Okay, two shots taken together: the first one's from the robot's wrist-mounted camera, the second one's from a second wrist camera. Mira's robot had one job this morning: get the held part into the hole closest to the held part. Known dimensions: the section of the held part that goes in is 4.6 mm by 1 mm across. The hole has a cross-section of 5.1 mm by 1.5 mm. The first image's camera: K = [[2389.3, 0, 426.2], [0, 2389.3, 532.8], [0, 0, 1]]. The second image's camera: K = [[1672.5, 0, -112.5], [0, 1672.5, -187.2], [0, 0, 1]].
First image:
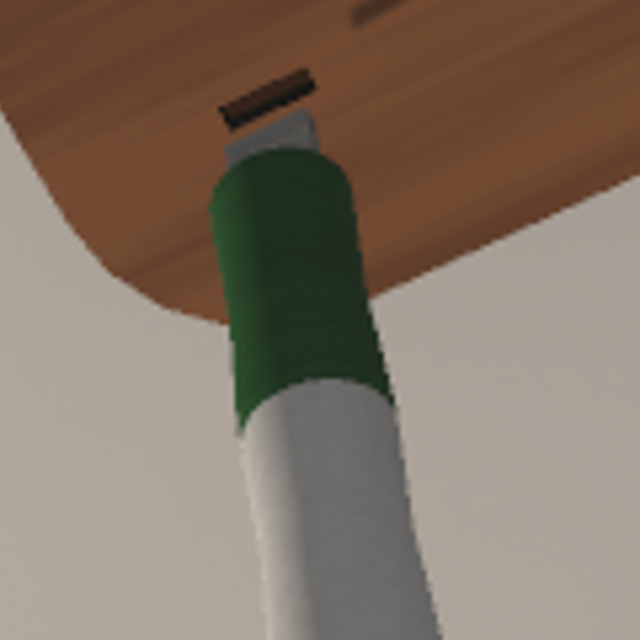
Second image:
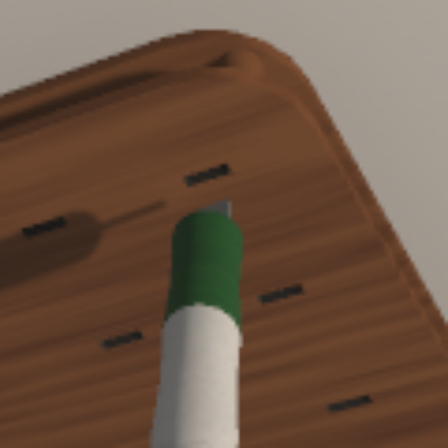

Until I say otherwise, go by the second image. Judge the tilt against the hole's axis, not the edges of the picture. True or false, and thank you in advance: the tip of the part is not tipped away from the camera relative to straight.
False
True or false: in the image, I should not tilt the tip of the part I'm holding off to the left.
False
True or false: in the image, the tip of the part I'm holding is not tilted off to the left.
True
